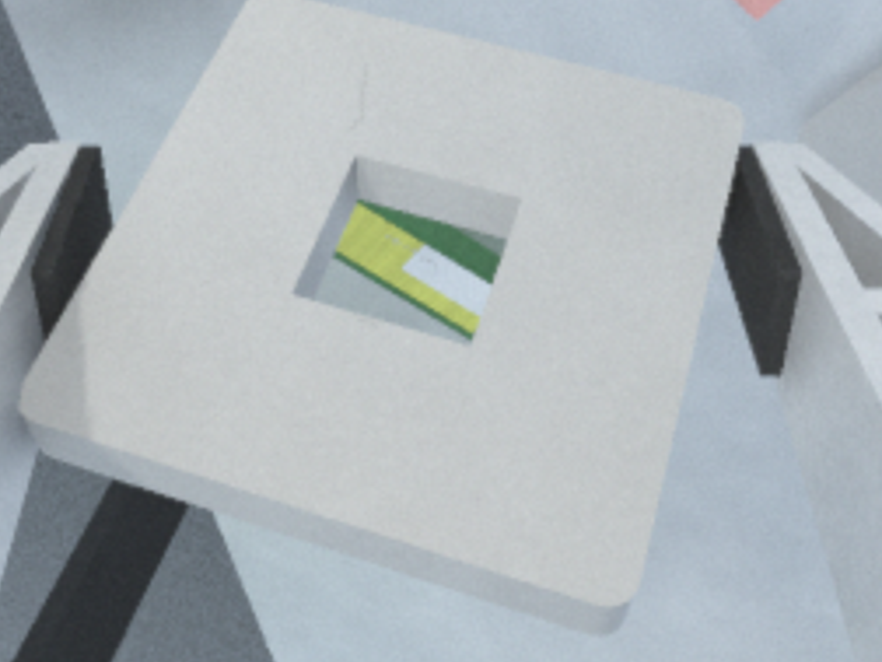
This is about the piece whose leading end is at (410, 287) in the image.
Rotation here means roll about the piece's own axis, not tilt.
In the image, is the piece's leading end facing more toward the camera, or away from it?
away
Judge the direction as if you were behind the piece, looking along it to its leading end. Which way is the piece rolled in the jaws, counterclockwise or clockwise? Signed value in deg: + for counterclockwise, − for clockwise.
-18
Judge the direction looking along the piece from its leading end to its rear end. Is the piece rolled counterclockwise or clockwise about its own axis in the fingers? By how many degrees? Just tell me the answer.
counterclockwise, 18°
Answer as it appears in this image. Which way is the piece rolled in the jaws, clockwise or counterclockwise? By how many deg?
clockwise, 18°
